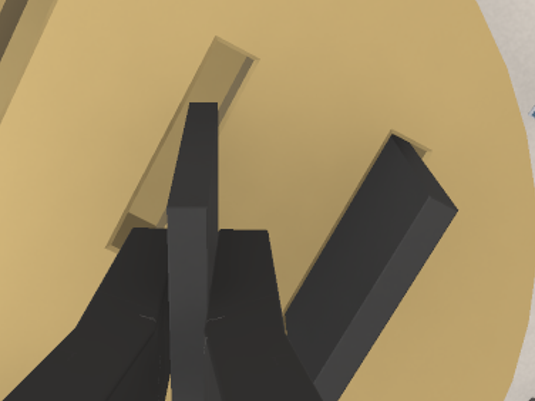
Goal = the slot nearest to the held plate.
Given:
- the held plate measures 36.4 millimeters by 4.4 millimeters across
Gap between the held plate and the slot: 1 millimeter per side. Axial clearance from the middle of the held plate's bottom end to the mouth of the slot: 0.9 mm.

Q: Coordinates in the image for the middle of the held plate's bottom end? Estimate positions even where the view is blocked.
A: (204, 210)

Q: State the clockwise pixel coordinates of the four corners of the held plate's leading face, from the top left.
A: (189, 101), (218, 101), (218, 311), (192, 310)

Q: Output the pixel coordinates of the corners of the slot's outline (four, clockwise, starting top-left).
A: (217, 41), (254, 60), (145, 263), (110, 246)

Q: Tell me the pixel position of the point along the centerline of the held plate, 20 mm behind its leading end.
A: (199, 261)

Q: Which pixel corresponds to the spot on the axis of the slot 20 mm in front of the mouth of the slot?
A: (169, 194)

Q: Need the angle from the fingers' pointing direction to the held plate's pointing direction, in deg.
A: 2°

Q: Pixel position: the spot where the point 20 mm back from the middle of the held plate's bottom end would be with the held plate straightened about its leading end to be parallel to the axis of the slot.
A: (198, 256)

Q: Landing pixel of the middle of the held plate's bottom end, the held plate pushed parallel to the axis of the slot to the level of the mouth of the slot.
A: (205, 208)

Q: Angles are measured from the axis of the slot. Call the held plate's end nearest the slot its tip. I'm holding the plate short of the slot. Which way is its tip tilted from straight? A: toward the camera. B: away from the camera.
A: A

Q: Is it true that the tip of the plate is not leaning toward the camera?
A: No

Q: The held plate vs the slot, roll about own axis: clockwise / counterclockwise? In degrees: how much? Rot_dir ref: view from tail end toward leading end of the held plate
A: counterclockwise, 28°

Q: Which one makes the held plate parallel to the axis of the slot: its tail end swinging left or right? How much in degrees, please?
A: left, 1°

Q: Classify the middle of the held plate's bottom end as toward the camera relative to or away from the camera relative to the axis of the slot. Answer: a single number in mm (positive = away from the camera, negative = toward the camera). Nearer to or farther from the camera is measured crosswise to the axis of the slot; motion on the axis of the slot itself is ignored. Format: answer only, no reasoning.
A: 8

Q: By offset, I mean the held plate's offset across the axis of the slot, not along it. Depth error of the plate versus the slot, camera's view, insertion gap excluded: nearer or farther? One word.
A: farther
